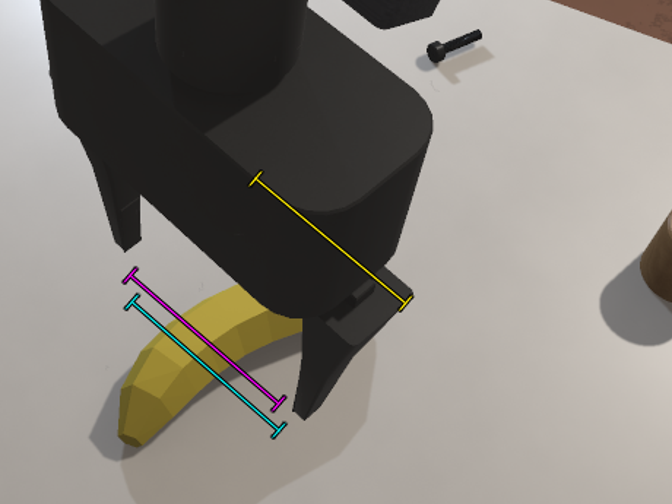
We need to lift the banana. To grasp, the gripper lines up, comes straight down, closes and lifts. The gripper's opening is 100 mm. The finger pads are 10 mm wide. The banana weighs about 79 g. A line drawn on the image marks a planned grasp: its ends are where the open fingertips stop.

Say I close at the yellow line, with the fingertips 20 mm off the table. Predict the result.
The fingers miss it, and close on air.
